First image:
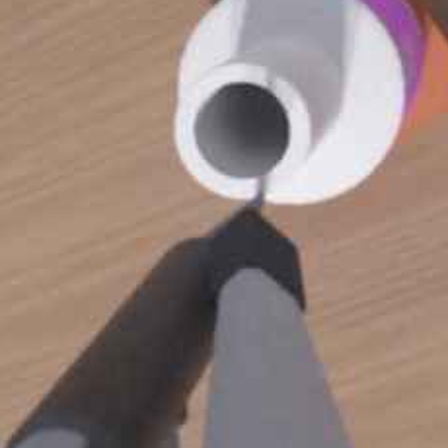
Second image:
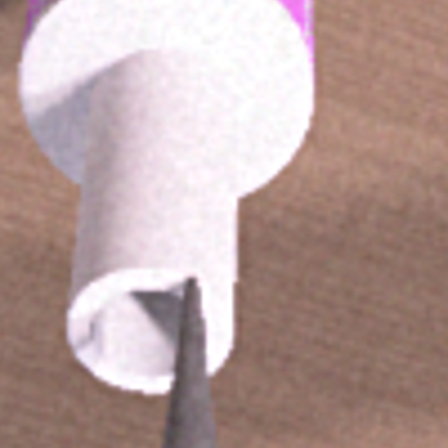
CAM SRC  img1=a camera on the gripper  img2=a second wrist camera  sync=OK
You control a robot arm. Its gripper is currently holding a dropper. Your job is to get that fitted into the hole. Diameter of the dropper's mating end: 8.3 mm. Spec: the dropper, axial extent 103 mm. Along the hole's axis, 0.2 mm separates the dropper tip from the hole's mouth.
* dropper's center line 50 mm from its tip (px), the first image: [192, 295]
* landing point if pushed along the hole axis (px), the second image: [192, 280]
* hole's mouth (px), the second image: [149, 334]
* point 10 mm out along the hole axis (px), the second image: [145, 391]
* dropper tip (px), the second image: [192, 281]
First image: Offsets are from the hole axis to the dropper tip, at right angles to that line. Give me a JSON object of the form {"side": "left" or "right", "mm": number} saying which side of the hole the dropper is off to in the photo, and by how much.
{"side": "right", "mm": 2.8}
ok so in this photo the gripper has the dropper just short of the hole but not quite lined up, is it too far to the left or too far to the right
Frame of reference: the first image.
too far to the right
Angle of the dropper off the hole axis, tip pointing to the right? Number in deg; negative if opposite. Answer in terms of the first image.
-0.5
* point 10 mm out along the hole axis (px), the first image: [229, 141]
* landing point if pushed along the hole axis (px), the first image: [260, 197]
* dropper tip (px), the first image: [260, 197]
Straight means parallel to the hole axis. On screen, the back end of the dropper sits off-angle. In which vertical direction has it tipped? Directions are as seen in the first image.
Down
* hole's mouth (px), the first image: [241, 130]
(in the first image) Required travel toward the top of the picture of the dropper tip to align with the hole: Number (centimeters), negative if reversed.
0.98
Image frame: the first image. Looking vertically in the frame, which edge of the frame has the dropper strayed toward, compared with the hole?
The bottom edge
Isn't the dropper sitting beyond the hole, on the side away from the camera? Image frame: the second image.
No
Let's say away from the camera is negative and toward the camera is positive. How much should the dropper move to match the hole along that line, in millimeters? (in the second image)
-9.0 mm
